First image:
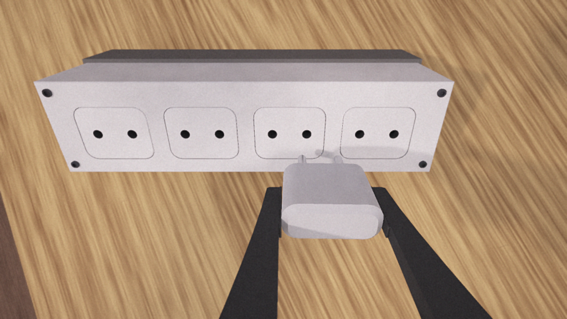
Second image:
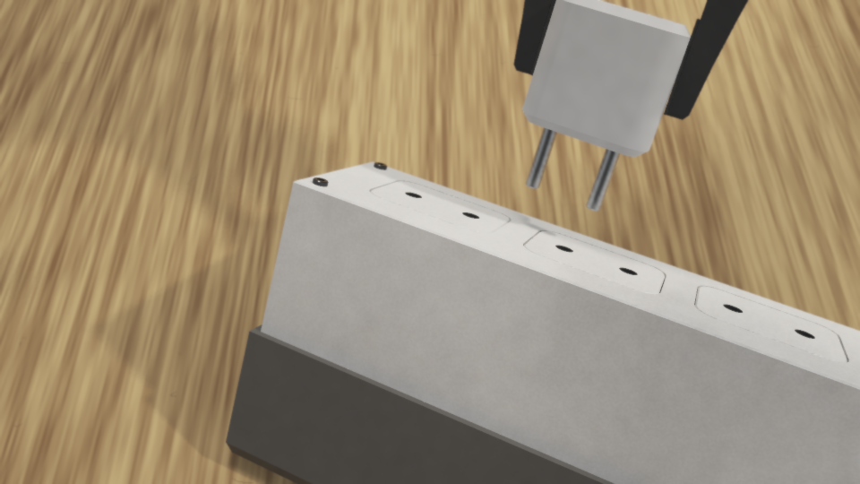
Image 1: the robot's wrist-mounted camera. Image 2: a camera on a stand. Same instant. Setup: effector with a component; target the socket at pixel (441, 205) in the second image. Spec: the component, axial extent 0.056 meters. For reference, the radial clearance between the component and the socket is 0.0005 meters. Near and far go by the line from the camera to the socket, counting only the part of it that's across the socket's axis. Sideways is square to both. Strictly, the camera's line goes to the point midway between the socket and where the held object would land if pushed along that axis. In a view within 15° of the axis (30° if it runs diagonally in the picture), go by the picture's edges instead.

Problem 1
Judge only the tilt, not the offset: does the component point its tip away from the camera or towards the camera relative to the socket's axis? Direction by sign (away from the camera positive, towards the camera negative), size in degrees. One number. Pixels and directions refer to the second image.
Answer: 3

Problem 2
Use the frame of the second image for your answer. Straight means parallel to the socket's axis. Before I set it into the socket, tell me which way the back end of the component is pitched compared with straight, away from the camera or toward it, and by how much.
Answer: Toward the camera by 3°

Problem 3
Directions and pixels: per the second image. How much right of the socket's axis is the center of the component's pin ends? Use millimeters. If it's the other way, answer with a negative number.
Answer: 33.5

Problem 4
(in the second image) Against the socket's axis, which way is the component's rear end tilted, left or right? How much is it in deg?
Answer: 1° right
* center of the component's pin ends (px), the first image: [319, 158]
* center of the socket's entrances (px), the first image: [376, 134]
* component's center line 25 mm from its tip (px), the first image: [324, 182]
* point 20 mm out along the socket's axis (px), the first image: [387, 151]
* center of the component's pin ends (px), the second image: [561, 197]
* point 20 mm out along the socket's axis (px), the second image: [459, 141]
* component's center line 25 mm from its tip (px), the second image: [589, 116]
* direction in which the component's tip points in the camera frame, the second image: [-0.26, 0.91, 0.33]
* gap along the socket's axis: 12.2 mm
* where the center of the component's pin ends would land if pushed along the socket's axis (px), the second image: [549, 235]
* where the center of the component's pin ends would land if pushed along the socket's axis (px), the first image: [317, 147]

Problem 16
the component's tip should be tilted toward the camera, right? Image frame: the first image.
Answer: yes

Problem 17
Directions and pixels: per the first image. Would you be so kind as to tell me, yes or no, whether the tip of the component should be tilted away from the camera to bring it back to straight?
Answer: No
